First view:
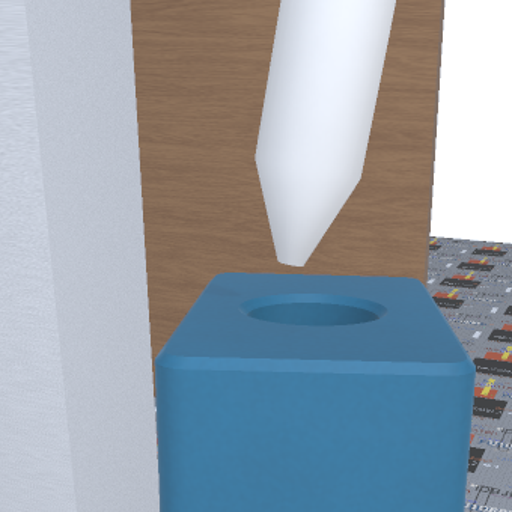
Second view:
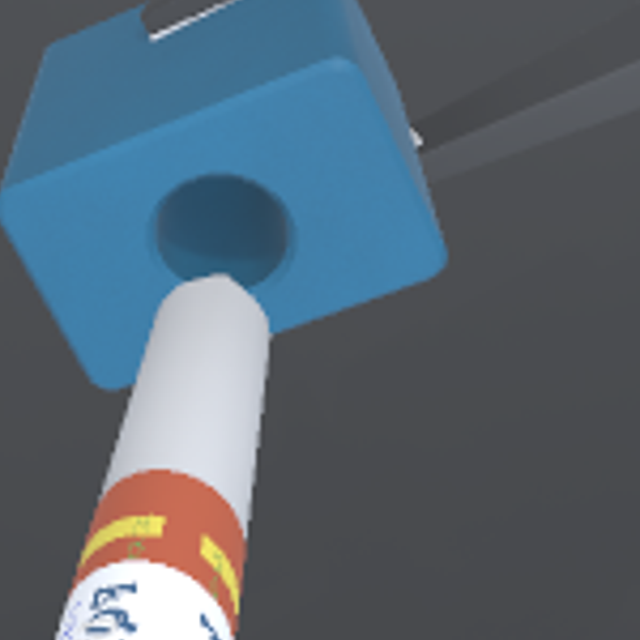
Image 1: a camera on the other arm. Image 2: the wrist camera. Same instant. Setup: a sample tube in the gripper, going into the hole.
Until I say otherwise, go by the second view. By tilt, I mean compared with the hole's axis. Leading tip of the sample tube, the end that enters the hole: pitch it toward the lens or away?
Toward the lens
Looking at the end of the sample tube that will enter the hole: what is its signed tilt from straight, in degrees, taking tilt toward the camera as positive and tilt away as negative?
-8°
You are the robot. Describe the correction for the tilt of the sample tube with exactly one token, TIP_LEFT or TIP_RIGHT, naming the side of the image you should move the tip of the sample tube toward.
TIP_LEFT
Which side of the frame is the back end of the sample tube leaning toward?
Left
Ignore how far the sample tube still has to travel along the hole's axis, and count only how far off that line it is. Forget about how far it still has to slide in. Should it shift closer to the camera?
Yes
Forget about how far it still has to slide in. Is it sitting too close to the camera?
No
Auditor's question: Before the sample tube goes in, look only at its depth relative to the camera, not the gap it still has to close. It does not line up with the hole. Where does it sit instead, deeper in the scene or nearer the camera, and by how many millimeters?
Deeper in the scene, 3.6 mm
